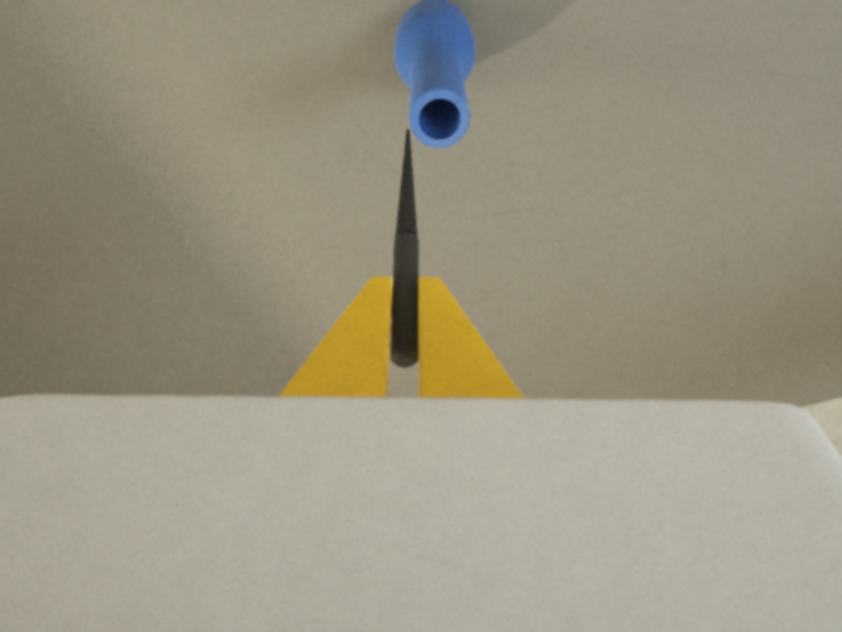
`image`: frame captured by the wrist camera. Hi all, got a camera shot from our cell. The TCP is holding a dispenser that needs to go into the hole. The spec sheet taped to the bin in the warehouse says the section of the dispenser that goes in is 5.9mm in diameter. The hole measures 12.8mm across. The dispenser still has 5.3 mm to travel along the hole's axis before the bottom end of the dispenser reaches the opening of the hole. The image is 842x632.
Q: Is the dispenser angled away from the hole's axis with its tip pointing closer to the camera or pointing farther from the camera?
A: closer

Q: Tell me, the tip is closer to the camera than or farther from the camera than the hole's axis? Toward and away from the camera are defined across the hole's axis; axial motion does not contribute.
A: farther

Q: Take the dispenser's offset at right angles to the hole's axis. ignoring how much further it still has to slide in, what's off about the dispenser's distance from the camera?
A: it's too far

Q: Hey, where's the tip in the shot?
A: [408, 130]

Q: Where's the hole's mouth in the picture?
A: [439, 119]

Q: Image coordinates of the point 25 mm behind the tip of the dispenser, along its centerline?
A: [407, 186]

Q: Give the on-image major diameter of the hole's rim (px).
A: 42

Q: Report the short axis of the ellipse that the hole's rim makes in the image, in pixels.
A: 41

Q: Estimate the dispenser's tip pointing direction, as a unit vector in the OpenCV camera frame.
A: [0.00, -0.79, 0.61]

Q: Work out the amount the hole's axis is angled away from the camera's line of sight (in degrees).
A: 22

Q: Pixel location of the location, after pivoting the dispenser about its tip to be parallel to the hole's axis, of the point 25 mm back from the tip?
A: [406, 168]

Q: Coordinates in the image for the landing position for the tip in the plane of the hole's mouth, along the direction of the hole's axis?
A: [408, 123]

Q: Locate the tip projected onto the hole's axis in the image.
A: [440, 126]
